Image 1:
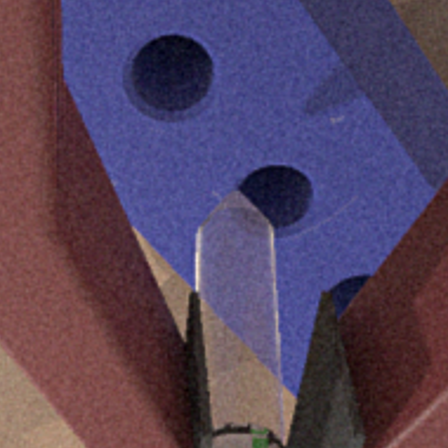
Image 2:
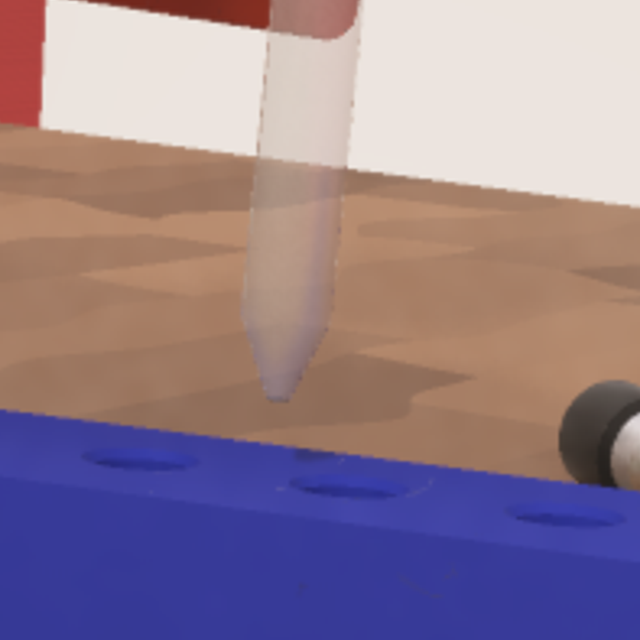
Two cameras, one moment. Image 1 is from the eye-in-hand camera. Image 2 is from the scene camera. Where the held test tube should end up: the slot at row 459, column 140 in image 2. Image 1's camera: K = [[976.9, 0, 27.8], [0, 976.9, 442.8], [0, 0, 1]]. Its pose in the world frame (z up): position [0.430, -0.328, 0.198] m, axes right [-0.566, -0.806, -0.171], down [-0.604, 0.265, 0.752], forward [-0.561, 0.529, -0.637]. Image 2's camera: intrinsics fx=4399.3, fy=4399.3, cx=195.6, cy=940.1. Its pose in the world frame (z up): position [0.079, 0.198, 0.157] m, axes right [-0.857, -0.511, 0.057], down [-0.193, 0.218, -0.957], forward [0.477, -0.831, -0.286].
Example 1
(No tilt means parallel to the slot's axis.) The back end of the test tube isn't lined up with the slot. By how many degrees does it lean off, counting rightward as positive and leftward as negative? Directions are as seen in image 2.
+2°

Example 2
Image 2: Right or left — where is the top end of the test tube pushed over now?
It is pushed over to the right.

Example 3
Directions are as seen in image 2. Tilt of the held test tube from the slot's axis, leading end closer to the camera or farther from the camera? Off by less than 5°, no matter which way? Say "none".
none
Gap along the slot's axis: 9.9 mm
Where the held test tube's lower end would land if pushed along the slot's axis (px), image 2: (272, 477)
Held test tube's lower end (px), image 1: (234, 198)
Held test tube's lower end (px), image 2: (277, 399)
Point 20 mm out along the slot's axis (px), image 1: (160, 150)
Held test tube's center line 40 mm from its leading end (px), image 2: (309, 78)

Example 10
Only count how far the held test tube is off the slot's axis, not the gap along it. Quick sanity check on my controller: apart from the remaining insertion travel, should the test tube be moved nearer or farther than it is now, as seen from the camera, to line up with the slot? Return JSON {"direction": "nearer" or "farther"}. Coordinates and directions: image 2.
{"direction": "farther"}

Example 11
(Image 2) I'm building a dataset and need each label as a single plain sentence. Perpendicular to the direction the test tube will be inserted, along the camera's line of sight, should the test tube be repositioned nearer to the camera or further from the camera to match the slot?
It should be repositioned further from the camera.
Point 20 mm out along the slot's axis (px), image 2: (149, 303)

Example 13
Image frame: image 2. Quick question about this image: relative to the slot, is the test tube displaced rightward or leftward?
It's displaced rightward.

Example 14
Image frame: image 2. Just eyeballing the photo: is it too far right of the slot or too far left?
It's too far right.
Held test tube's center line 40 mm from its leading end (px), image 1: (236, 377)
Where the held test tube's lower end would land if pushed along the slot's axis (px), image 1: (236, 162)
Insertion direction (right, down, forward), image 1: [0.17, -0.75, 0.64]
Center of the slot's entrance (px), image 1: (171, 78)

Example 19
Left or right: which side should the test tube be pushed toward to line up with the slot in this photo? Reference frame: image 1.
left

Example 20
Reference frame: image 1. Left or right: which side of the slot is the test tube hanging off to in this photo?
right
